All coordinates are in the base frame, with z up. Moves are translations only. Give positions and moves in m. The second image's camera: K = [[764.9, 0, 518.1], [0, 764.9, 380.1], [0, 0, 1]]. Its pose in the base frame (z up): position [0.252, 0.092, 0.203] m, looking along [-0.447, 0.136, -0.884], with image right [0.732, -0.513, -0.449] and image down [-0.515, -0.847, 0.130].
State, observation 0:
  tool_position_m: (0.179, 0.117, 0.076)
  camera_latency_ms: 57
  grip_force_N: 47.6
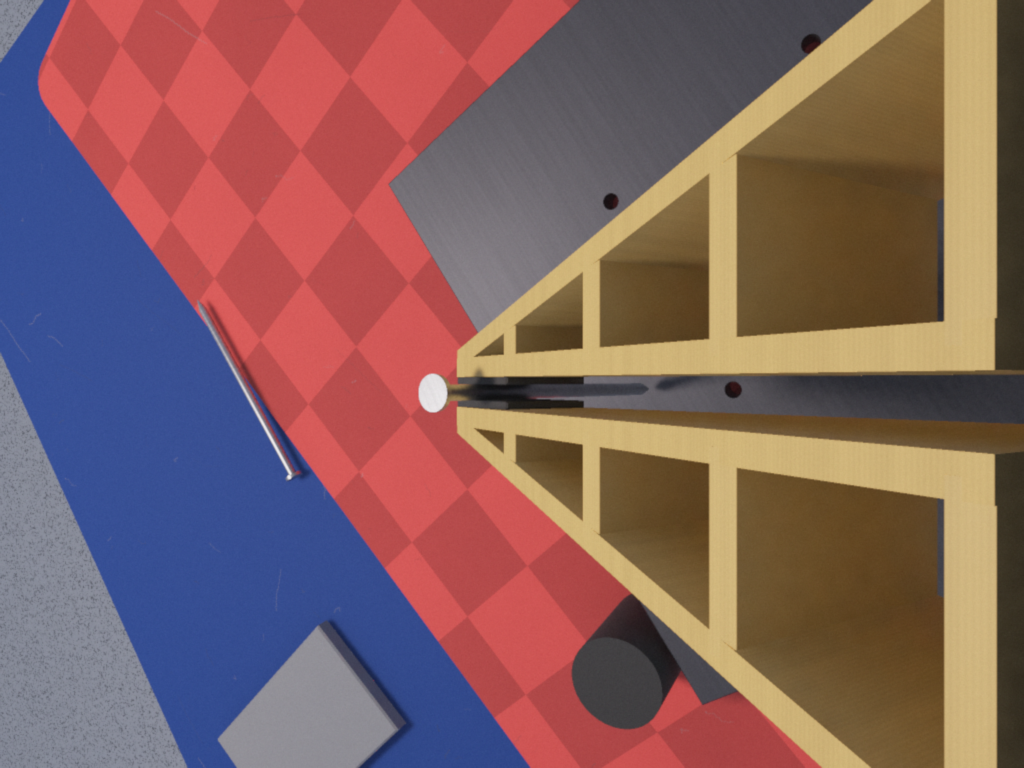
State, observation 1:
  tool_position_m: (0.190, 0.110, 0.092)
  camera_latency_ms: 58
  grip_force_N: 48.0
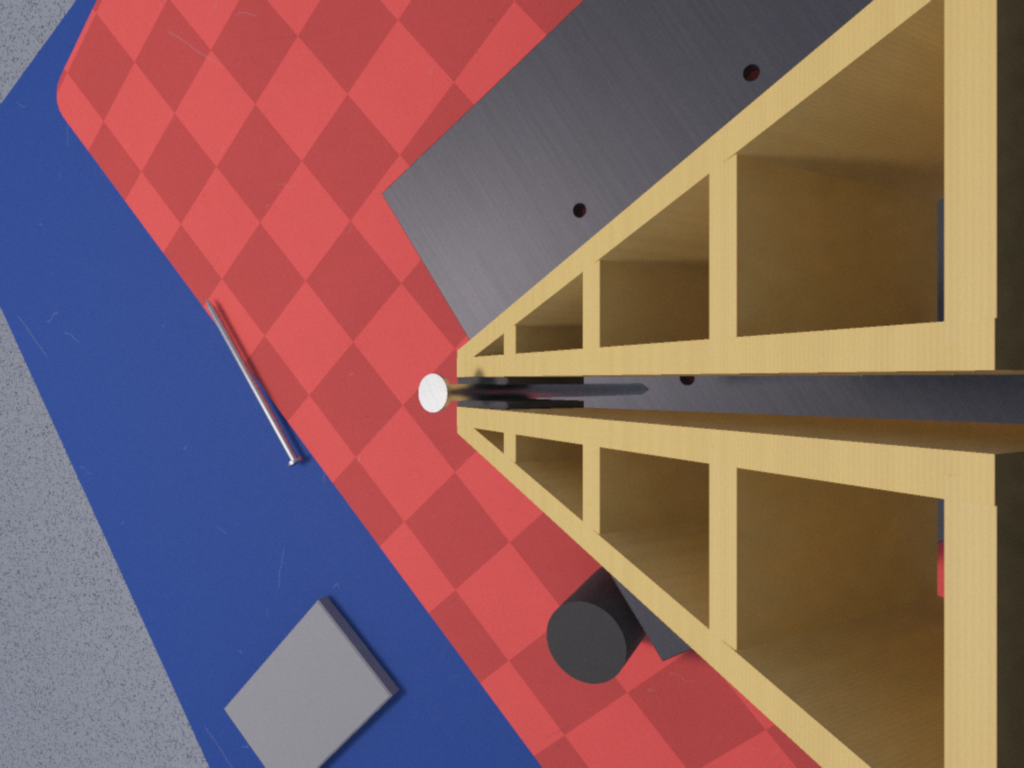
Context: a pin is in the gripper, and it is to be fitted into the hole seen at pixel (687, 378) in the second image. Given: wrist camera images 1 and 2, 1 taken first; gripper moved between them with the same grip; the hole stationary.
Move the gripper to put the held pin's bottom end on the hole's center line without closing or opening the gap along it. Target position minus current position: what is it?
(0.004, -0.002, 0.000)
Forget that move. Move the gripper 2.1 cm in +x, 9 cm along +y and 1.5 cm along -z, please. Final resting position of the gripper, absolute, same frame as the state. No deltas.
(0.211, 0.200, 0.077)
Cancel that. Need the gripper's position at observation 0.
(0.179, 0.117, 0.076)
